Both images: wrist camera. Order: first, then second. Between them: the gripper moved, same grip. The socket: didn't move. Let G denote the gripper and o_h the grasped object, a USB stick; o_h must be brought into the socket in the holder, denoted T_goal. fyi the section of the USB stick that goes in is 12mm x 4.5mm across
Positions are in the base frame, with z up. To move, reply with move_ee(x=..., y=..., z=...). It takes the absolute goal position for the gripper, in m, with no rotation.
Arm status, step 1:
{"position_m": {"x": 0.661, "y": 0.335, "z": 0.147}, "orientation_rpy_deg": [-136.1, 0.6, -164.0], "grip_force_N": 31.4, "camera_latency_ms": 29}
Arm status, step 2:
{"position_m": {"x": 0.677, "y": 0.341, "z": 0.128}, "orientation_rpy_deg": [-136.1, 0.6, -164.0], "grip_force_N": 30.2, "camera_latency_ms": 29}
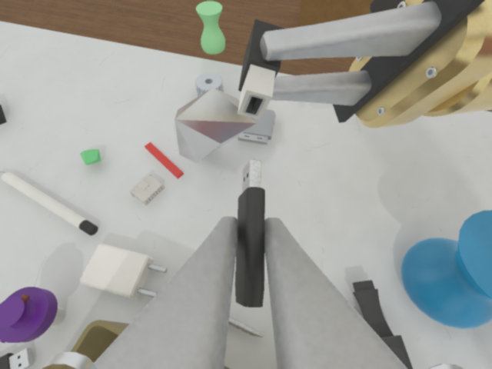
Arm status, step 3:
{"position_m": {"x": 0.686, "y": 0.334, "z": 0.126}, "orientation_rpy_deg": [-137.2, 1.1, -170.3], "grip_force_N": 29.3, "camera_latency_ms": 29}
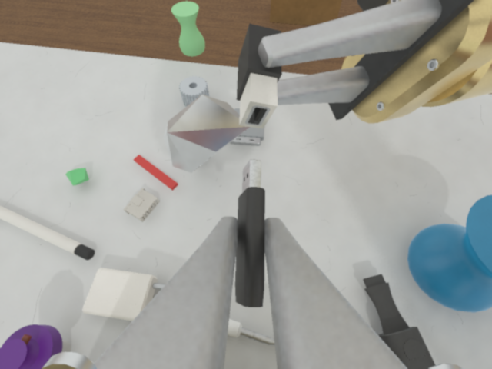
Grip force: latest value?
29.3 N
